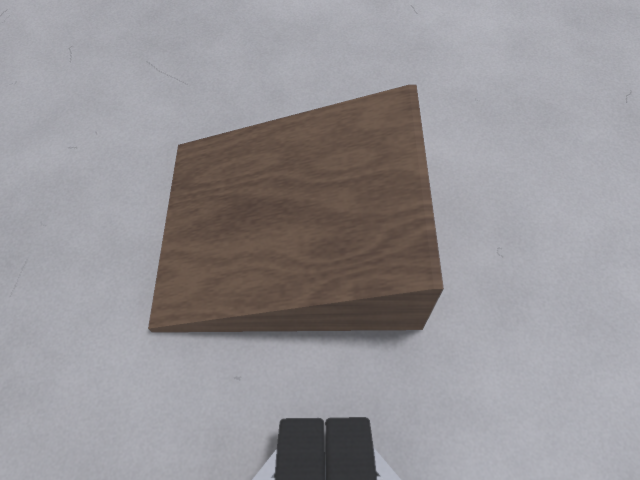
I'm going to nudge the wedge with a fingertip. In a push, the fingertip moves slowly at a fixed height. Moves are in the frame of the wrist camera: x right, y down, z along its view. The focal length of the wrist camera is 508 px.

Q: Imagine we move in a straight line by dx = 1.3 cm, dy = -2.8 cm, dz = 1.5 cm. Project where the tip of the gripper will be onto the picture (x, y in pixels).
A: [378, 295]

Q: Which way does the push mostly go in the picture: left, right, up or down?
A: up

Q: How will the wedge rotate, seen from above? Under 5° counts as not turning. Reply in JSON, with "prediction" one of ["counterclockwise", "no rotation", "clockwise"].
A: {"prediction": "counterclockwise"}

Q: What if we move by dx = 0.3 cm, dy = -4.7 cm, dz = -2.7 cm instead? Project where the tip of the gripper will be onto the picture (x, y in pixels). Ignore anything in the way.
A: [344, 200]
